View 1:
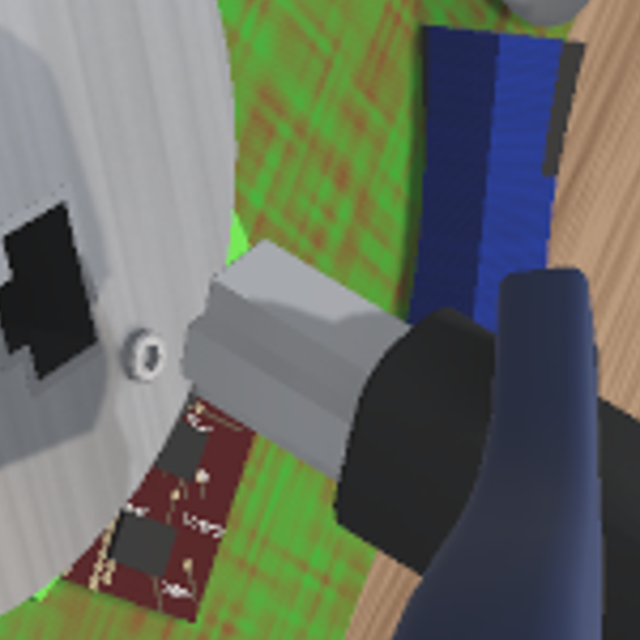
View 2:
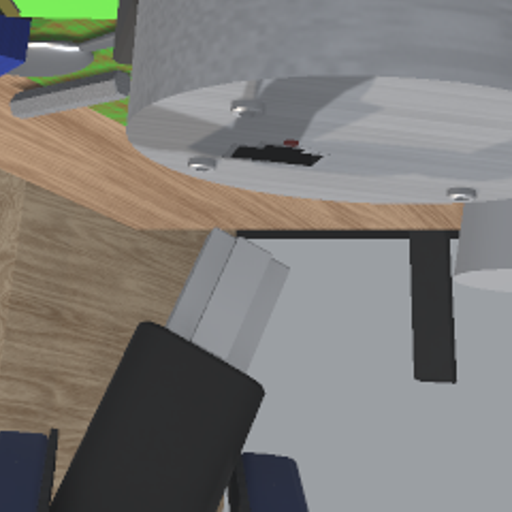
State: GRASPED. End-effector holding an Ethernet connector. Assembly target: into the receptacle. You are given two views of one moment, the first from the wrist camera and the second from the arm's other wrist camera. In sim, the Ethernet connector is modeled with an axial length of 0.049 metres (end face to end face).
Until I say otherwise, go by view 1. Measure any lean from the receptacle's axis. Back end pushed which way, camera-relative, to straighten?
Toward the camera.
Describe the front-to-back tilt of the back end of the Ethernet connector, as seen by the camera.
Leaning away from the camera
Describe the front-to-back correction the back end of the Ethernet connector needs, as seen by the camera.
Leaning toward the camera
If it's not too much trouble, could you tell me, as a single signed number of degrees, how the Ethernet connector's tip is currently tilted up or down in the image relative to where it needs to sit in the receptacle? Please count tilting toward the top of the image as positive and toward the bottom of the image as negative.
+18°
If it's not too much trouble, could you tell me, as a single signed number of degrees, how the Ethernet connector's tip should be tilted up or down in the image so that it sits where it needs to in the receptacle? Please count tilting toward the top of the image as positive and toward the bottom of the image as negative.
-18°
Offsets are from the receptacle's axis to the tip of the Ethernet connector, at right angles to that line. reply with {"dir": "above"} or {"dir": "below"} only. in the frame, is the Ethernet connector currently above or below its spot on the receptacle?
{"dir": "above"}
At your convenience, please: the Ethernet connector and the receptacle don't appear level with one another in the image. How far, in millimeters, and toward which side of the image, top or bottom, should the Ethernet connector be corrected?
Toward the bottom, 1 mm
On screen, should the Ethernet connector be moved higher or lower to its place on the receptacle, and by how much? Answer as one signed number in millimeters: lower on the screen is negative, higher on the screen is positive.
-1 mm
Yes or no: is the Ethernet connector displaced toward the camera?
No
